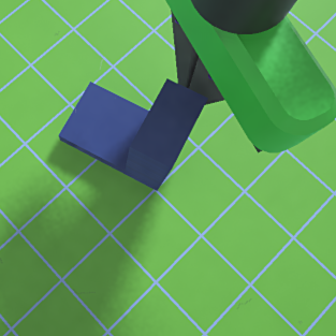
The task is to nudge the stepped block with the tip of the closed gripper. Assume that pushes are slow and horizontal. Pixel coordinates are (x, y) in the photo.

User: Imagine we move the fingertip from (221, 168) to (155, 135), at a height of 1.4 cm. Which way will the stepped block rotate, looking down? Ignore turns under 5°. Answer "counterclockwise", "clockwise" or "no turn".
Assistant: counterclockwise

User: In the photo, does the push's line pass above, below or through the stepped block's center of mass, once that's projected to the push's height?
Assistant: Above it

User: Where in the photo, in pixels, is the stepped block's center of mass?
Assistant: (146, 136)

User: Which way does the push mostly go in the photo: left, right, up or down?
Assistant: left
